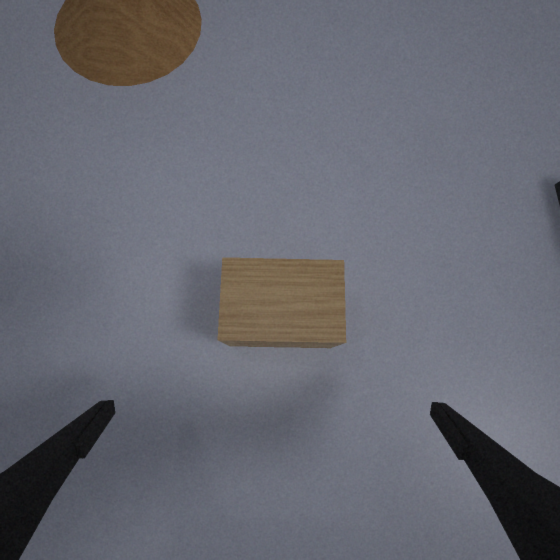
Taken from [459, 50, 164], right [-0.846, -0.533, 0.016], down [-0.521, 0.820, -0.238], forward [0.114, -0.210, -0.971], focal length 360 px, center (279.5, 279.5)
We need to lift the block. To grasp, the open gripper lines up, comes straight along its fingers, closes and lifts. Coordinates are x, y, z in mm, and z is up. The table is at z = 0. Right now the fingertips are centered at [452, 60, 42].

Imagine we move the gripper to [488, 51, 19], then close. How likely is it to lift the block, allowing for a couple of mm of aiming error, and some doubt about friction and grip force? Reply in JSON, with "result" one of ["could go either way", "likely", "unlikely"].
{"result": "could go either way"}
